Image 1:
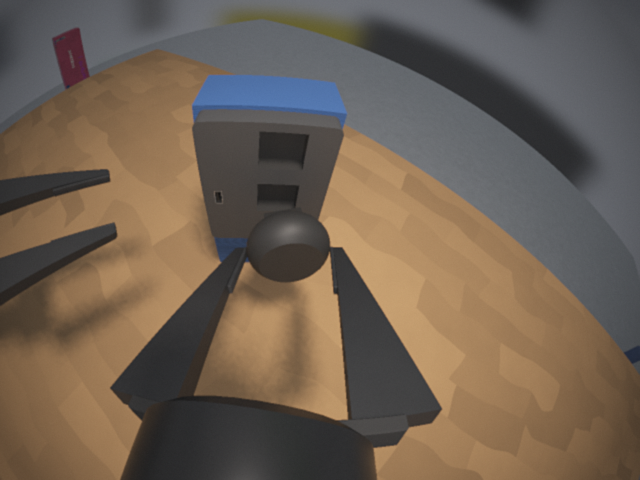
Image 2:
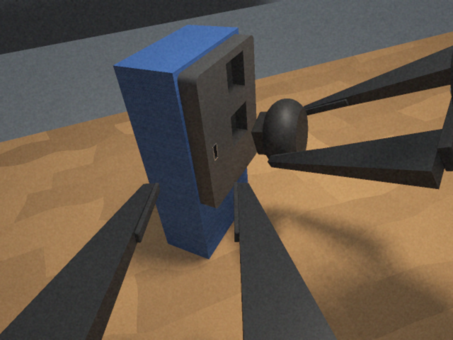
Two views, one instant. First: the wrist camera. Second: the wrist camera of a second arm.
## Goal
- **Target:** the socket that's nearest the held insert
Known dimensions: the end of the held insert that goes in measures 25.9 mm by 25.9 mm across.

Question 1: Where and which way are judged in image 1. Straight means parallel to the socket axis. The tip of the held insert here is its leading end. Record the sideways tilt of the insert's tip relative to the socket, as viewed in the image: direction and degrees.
Left, 4.9°
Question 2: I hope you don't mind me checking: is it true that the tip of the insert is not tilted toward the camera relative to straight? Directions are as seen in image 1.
Yes
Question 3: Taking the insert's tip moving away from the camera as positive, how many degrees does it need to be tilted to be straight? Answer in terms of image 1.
-6.9°
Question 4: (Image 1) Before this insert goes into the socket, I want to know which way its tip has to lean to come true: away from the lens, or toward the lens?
Toward the lens
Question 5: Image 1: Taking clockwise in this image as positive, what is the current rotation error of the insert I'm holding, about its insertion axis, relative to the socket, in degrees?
-11.2°
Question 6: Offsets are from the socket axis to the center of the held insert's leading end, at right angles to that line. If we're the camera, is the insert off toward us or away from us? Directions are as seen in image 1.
away from us
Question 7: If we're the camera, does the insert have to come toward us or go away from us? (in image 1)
toward us
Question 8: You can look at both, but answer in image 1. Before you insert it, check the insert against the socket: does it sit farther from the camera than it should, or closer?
Farther
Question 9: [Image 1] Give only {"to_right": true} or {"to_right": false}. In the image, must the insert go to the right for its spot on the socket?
{"to_right": false}
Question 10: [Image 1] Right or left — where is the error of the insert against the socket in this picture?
Right
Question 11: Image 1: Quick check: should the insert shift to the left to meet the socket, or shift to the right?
It should shift to the left.
